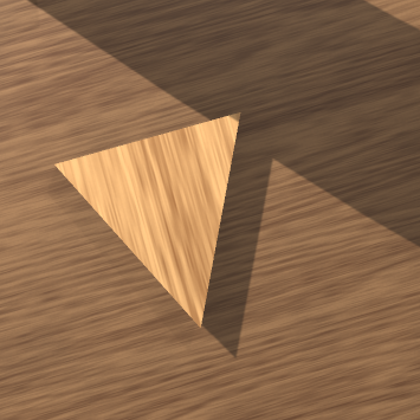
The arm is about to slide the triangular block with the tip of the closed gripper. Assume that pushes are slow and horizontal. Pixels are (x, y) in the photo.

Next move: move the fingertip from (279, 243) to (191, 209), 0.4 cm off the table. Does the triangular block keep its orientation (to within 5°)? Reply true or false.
true
